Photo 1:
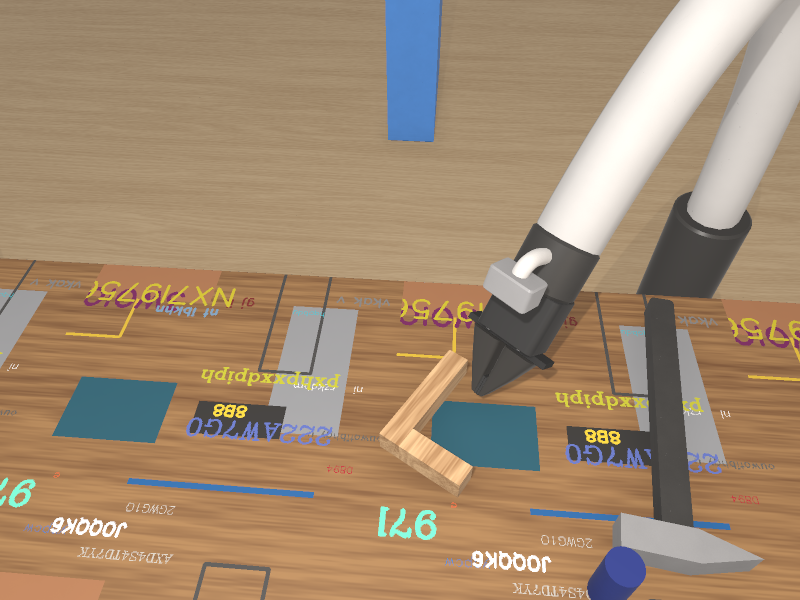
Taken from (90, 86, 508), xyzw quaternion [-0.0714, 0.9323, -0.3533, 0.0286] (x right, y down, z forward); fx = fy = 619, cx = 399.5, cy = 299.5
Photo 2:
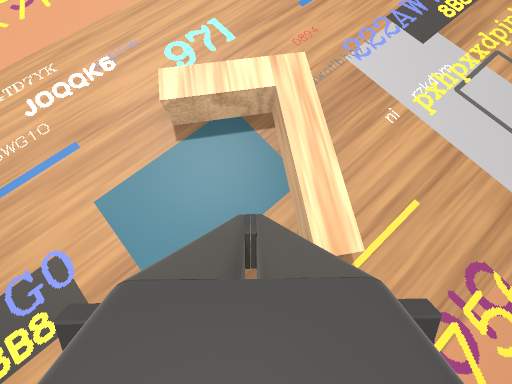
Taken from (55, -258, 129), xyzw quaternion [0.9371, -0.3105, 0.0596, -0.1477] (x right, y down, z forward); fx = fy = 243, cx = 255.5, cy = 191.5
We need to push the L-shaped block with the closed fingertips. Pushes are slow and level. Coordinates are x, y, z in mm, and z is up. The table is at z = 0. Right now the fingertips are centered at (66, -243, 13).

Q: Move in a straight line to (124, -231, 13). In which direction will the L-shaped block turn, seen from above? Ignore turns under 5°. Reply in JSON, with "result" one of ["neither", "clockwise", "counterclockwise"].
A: {"result": "counterclockwise"}

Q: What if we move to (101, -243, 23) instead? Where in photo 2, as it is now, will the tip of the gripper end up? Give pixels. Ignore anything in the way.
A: (310, 182)

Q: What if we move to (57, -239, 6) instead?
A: (231, 237)
